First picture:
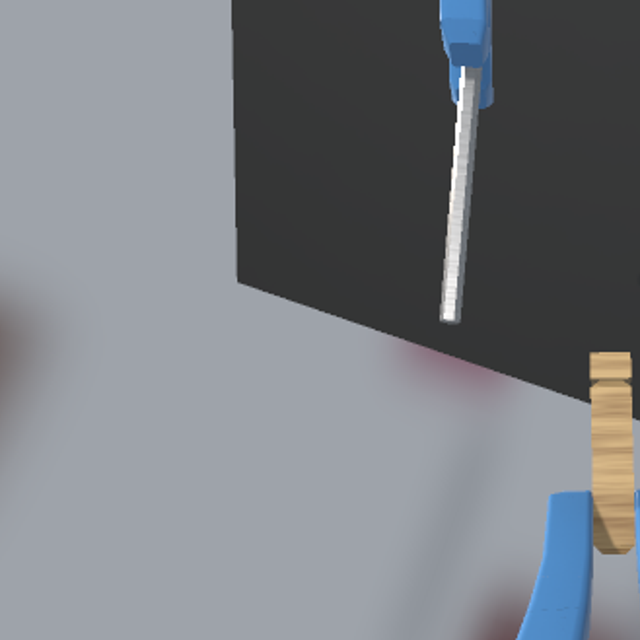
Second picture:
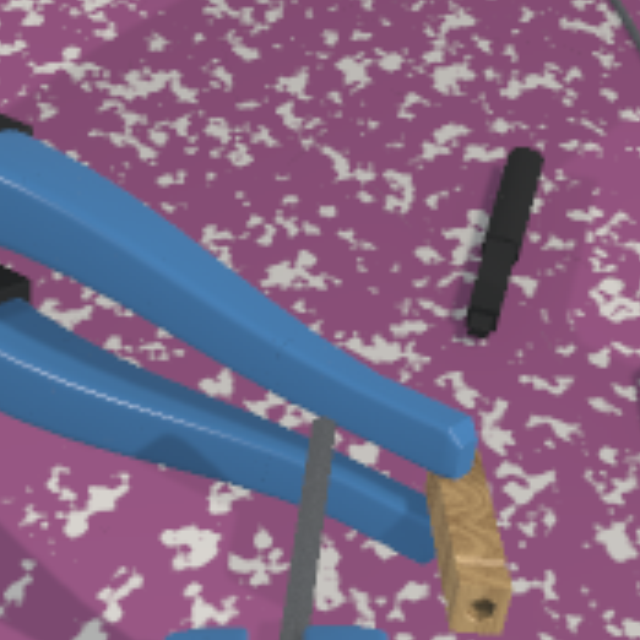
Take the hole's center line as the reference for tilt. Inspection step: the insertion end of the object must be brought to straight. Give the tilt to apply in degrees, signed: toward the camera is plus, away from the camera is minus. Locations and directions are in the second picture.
-4°
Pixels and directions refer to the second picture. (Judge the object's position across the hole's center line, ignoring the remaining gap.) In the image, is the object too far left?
Yes
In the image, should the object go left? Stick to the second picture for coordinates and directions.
No
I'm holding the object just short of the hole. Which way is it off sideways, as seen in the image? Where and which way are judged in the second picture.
Left.
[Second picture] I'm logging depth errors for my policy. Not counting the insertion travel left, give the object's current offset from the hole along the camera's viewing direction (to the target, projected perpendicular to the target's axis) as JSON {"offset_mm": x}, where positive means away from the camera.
{"offset_mm": -30.2}
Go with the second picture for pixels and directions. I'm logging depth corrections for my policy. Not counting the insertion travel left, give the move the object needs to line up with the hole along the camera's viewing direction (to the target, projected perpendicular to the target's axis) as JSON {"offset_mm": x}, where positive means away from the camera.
{"offset_mm": 30.2}
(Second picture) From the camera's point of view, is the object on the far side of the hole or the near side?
The near side
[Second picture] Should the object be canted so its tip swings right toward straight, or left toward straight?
Left
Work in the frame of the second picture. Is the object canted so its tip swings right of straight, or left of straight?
Right
